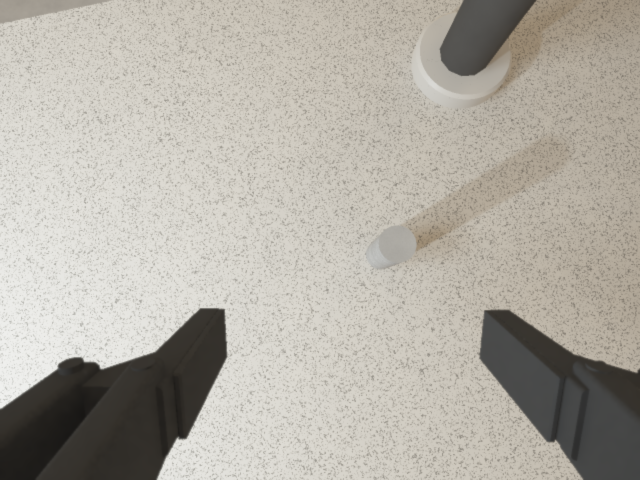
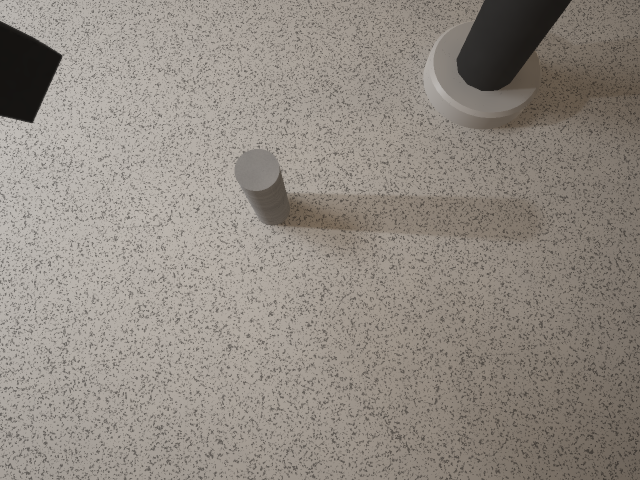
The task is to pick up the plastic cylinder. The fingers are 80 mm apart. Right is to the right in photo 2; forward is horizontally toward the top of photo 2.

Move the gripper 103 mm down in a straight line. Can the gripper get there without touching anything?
Yes.
